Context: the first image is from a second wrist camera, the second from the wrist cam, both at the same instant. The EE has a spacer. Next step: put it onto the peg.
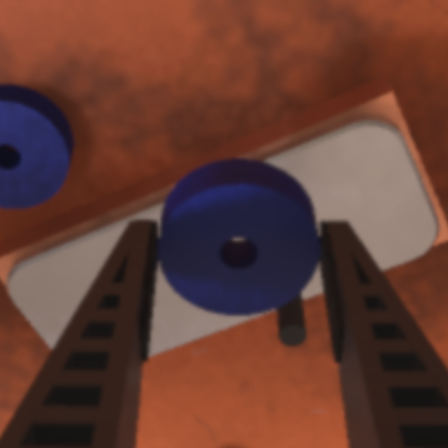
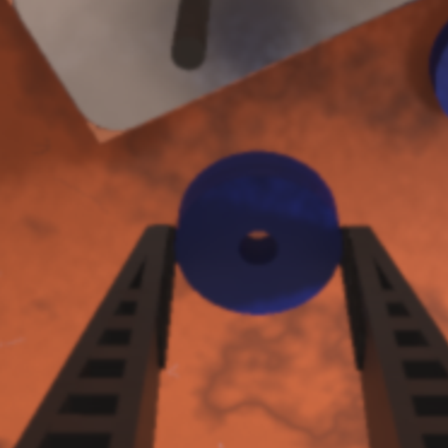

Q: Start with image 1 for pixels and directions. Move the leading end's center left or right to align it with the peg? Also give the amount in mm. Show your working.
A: Leading end at (238, 225), peg at (292, 336)
Gap along the axis ≈ 3.8 mm
Pushed straight on, it lands at (237, 214)
Its miss has a component of 46.5 px left
Scale that way ≈ 4.78 px/mm
Offset = 46.5 / 4.78 = 9.7 mm
So: 9.7 mm right

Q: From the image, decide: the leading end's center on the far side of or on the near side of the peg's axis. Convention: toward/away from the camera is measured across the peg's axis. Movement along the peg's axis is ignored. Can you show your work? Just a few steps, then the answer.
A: Image 1: leading end at (238, 225), peg at (292, 336)
Image 2: leading end at (257, 221), peg at (188, 53)
Let g be the gap along the axis, d the offset away from image 1's camera, and s the offset to the right in image 1
s ≈ -9.7 mm
In image 1 it looks -22.4 mm out along the axis: 0.66 g + 0.75 d + 0.03 s = -22.4
In image 2 it looks 29.1 mm out along the axis: 0.37 g - 0.9 d + 0.21 s = 29.1
Solving: g = 4.0 mm, d = -33.0 mm
So: Near side

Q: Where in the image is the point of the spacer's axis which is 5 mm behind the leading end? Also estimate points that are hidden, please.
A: (238, 239)

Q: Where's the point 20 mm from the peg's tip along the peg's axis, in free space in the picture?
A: (299, 402)

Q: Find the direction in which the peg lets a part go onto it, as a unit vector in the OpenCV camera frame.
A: [0.01, -0.57, 0.82]

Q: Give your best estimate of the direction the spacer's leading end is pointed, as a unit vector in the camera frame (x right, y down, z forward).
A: [0.01, -0.57, 0.82]

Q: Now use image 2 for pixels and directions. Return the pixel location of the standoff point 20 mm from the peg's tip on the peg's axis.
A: (182, 102)

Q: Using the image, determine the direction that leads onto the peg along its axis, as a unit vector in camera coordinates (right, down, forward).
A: [0.01, -0.55, 0.84]

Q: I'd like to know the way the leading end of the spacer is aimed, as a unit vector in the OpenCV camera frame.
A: [0.01, -0.55, 0.84]

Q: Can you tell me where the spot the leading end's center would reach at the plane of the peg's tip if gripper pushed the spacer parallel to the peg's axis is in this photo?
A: (257, 210)

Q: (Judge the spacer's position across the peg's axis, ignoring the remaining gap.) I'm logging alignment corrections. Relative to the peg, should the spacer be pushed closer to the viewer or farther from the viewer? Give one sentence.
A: It should be pushed closer to the viewer.
